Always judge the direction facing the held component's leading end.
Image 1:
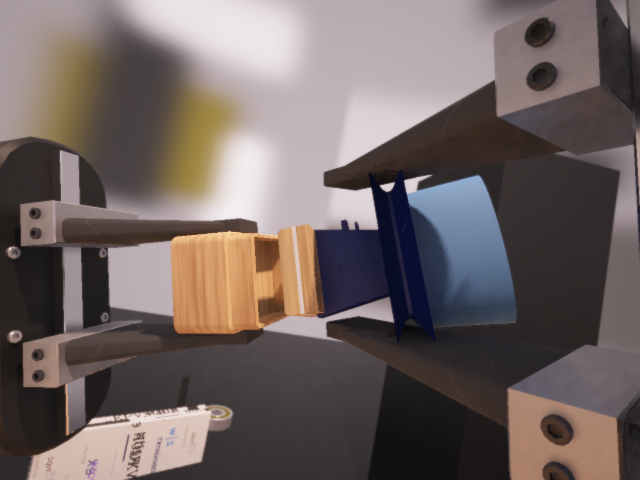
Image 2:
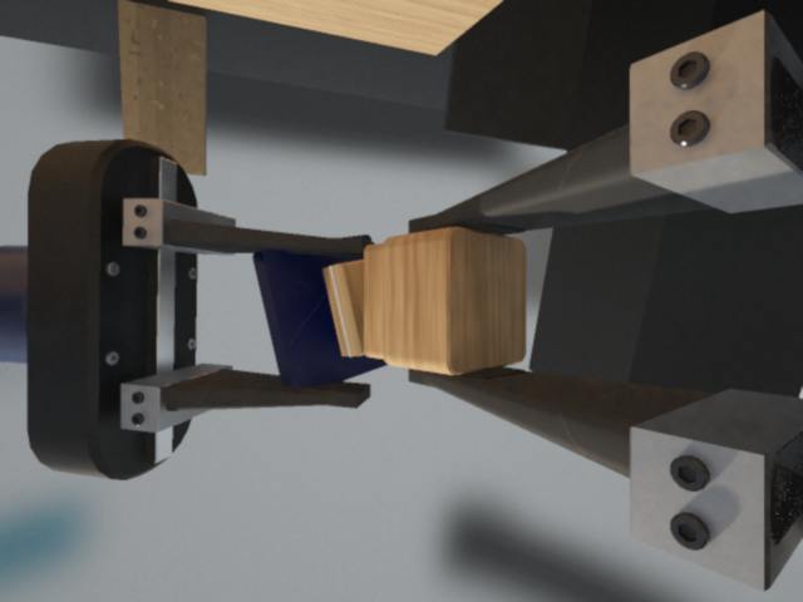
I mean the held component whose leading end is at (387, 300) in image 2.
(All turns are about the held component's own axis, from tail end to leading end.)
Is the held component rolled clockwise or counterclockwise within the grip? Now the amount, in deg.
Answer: counterclockwise, 12 degrees
